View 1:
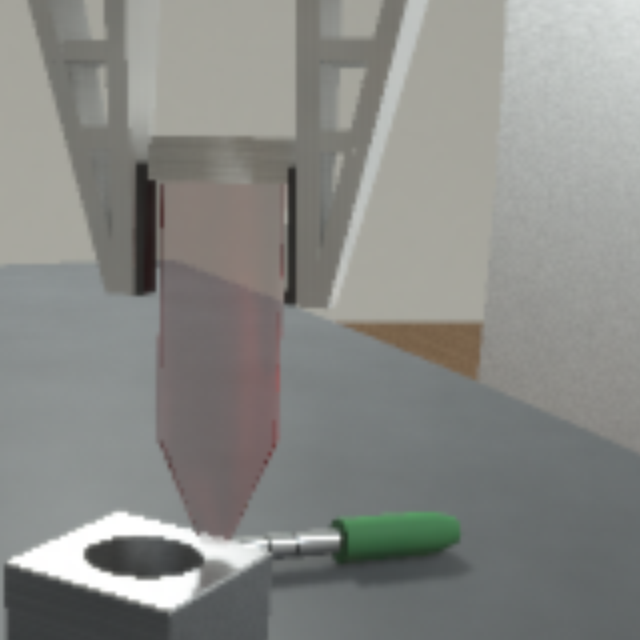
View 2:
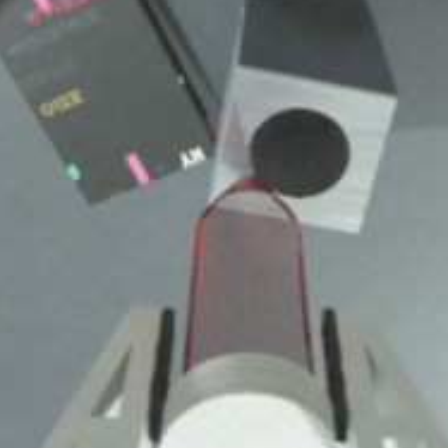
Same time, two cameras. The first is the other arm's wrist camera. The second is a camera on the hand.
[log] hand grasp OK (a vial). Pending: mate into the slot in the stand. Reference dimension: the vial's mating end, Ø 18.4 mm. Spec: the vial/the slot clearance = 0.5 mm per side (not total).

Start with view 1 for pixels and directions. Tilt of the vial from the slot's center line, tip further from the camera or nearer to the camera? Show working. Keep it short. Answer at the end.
If it were straight, the vial would be seen about 70° from end-on
It's seen about 72° from end-on
Its tail end leans 72 - 70 = 2° further from the camera, so its tip points nearer to the camera
=> nearer
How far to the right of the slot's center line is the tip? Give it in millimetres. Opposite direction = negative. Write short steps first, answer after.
Tip at [214, 542], slot at [143, 556]
Gap along the axis ≈ 2.2 mm
Pushed straight in, it lands at [213, 555]
Its miss has a component of 69.9 px to the right
Scale that way ≈ 6.33 px/mm
Offset = 69.9 / 6.33 = 11.0 mm
=> 11.0
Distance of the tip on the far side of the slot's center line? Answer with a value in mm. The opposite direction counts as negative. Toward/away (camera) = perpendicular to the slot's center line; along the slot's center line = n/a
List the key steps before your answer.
View 1: tip at [214, 542], slot at [143, 556]
View 2: tip at [248, 184], slot at [299, 154]
Let g be the gap along the axis, d the offset away from view 1's camera, and s the offset to the right in view 1
s ≈ 11.0 mm
In view 1 it looks 2.6 mm out along the axis: 0.93 g + 0.36 d - 0.01 s = 2.6
In view 2 it looks 5.4 mm out along the axis: 0.47 g + 0.84 d + 0.26 s = 5.4
Solving: g = 2.2 mm, d = 1.8 mm
=> 1.8
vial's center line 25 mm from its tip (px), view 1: [218, 386]
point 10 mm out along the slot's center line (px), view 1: [145, 495]
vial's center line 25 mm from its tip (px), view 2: [248, 267]
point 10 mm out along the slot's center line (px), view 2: [300, 180]
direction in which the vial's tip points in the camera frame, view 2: [0.00, -0.38, 0.92]
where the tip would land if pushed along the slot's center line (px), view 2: [248, 178]
